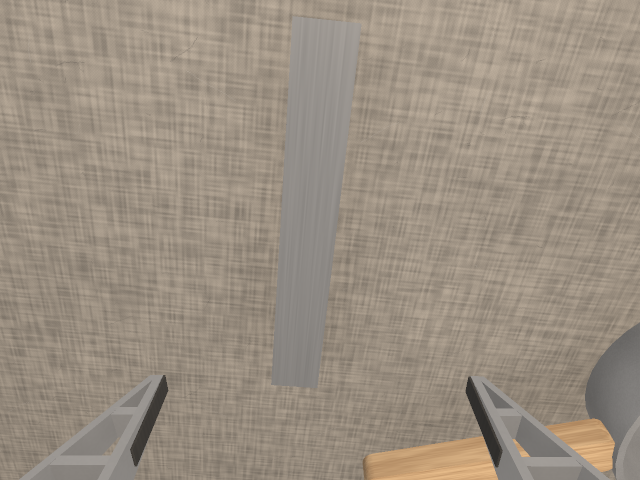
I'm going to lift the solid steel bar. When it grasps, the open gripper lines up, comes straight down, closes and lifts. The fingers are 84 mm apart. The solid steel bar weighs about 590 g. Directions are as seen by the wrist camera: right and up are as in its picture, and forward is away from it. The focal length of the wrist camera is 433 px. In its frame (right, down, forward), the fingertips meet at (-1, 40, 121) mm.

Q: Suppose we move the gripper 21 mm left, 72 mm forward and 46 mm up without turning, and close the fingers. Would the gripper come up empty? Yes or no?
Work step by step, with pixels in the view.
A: Open fingertips: (178, 227) and (366, 228)
Their height above the table: 5 mm
Way in: clear.
The fingers overlap it by 15 mm from their tips.
Width at the pads: 23 mm
Once gripped, the pads press on it head-on.
Weight: about 590 g
Center of mass: (308, 229), 1 mm horizontally from the middle of where it's gripped
The pads can hold that.
Answer: No
